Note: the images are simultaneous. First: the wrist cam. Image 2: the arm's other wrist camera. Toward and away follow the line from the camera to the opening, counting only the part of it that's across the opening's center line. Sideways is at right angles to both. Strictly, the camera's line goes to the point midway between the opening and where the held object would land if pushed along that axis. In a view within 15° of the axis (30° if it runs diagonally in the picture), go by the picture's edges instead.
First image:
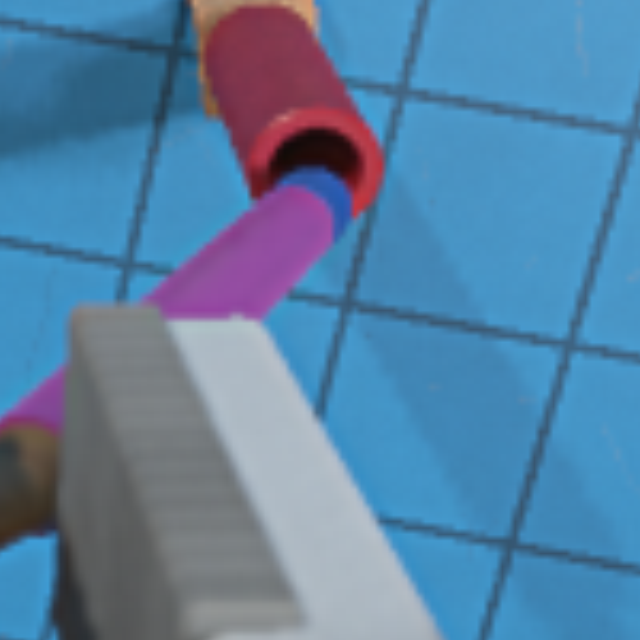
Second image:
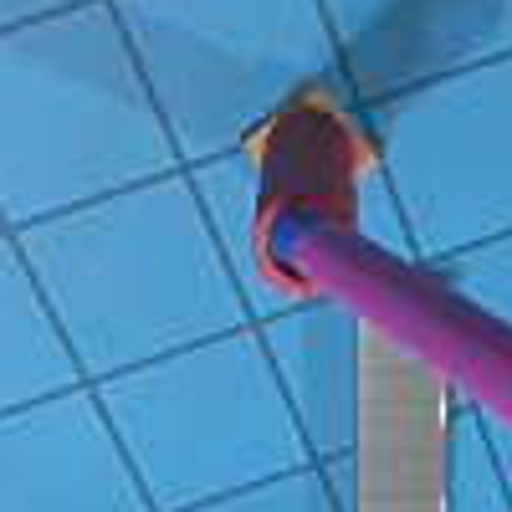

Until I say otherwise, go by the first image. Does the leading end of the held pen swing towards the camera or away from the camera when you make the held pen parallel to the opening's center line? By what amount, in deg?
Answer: 16° towards

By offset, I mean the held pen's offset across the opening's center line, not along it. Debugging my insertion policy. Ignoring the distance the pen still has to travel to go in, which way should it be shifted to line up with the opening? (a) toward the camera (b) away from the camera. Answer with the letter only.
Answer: a

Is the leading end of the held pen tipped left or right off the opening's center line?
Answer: right
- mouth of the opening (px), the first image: (314, 172)
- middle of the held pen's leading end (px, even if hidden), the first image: (314, 205)
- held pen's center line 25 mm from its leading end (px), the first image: (266, 251)
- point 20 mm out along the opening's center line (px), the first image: (343, 231)
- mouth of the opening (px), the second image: (306, 245)
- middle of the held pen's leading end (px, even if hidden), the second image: (295, 231)
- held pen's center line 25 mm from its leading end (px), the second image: (363, 275)
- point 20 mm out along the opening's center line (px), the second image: (305, 294)
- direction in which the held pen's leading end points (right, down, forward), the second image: [-0.49, -0.30, 0.82]
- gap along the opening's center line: 2.4 mm
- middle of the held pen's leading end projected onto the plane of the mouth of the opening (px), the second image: (295, 225)
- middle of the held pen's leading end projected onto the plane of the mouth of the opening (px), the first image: (310, 199)

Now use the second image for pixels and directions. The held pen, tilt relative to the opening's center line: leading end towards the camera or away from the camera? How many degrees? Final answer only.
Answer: 5° away

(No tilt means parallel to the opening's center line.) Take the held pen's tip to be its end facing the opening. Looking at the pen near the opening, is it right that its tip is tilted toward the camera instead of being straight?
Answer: No
